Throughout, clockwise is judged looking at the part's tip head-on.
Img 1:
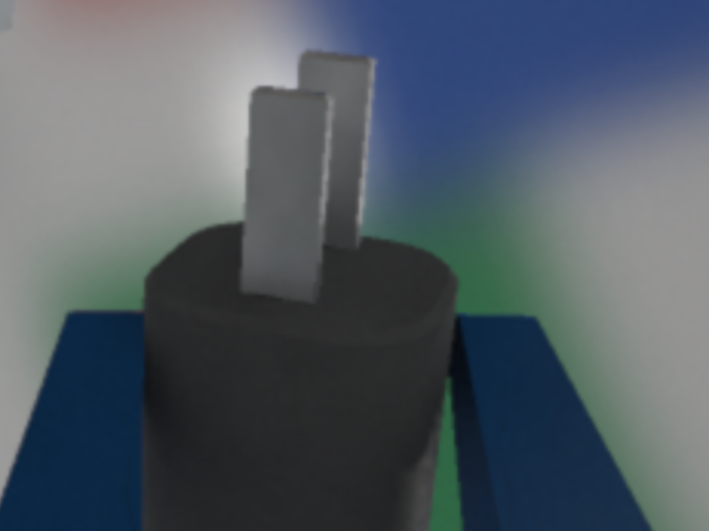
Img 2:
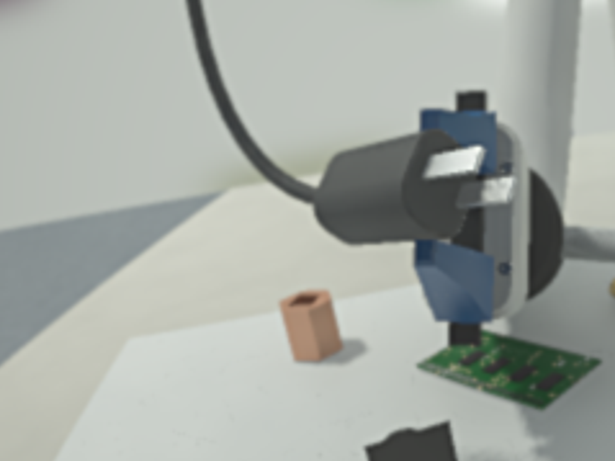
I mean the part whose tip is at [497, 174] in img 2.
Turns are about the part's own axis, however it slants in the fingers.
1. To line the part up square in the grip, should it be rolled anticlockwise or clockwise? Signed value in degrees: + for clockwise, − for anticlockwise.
-23

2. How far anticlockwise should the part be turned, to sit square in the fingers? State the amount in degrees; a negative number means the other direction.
23

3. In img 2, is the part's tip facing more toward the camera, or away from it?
toward
